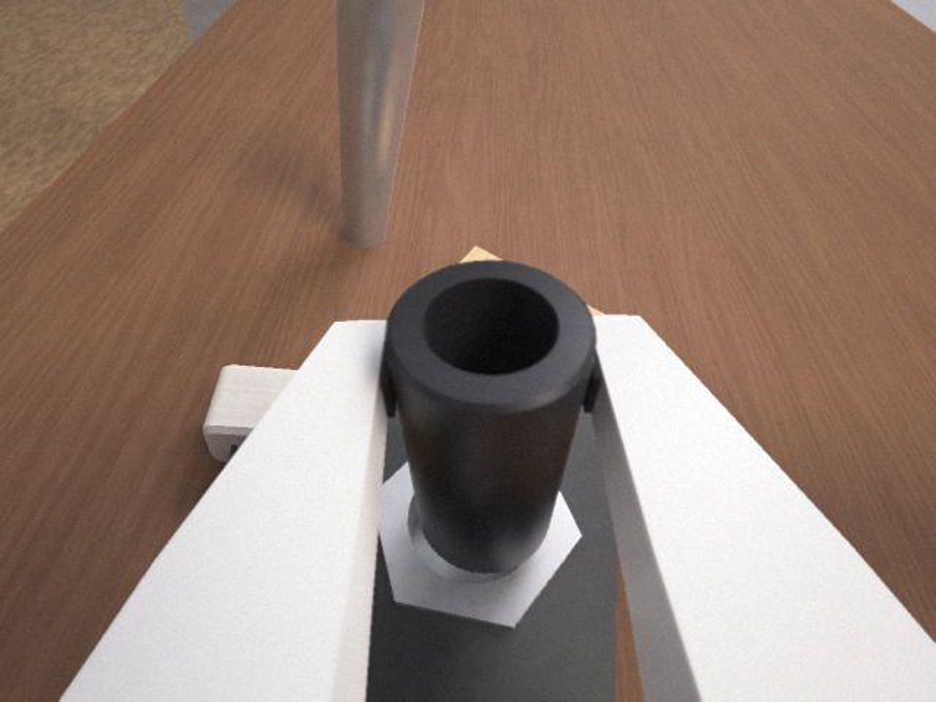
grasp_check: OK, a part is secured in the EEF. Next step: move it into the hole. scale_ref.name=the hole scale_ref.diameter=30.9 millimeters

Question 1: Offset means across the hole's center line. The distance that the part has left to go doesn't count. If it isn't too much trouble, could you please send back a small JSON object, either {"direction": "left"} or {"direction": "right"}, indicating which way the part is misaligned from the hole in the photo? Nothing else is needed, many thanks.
{"direction": "right"}
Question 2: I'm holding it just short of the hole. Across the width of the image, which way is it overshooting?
To the right.
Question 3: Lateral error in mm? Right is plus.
2.5 mm
